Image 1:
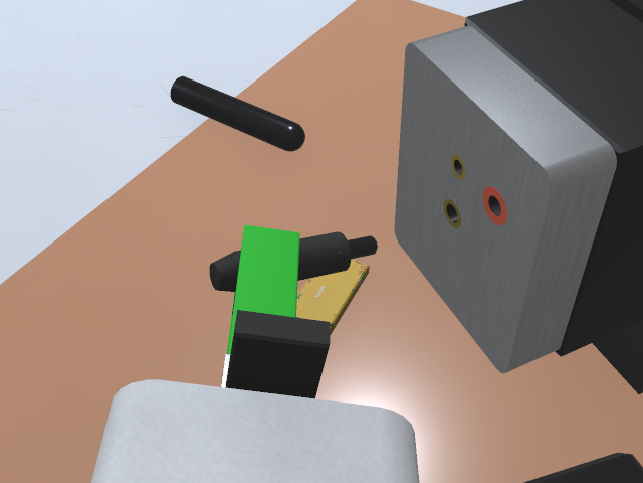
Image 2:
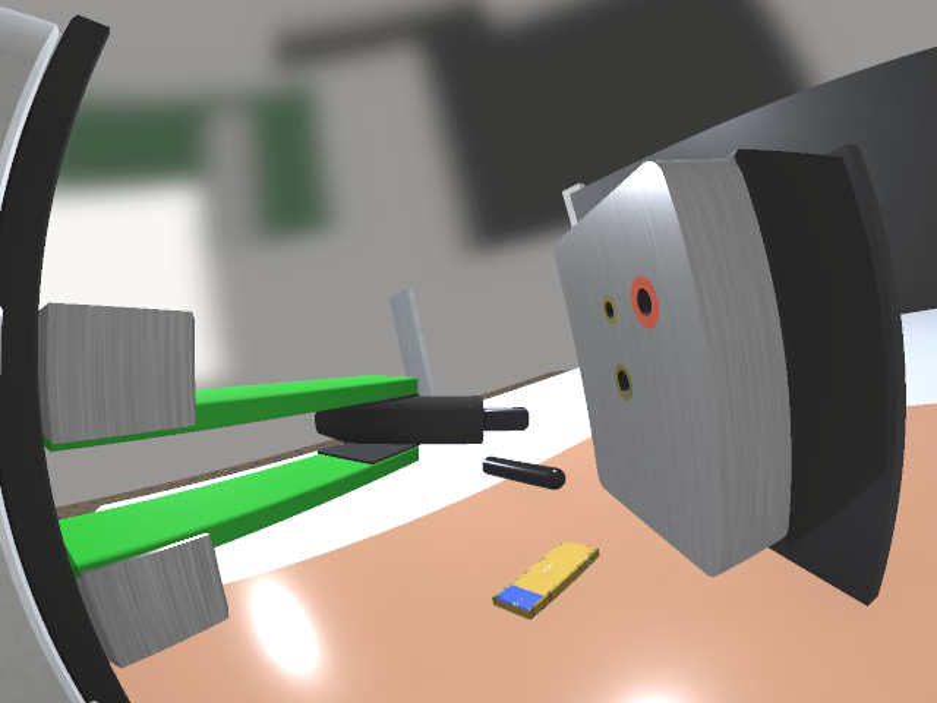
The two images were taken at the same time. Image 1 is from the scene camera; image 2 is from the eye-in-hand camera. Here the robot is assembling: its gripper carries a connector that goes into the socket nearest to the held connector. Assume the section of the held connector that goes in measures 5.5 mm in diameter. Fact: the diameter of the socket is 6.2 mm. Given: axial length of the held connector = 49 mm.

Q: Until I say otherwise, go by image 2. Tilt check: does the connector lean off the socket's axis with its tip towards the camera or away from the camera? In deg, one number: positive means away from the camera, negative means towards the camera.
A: 3

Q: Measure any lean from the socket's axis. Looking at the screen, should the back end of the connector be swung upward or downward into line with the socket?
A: downward

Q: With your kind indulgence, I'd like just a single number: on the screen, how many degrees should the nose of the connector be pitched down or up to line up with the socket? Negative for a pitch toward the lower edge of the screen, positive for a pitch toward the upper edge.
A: +12°

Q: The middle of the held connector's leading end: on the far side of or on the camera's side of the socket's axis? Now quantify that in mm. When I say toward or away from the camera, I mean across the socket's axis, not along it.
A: 2.4 mm to the far side

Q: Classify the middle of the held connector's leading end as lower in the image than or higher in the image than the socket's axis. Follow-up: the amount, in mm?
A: 2.6 mm lower

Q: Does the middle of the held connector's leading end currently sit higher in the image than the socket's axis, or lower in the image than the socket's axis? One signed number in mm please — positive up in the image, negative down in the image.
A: -2.6
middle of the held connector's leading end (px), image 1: [374, 244]
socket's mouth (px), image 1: [452, 213]
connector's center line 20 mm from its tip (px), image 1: [312, 256]
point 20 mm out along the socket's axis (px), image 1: [392, 235]
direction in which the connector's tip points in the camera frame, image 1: [0.88, -0.17, 0.44]
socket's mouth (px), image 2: [623, 382]
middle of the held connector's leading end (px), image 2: [527, 418]
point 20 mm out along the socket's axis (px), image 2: [547, 402]
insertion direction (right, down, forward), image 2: [0.98, -0.22, 0.04]
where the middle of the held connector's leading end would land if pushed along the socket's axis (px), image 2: [622, 393]
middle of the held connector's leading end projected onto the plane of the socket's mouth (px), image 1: [448, 217]
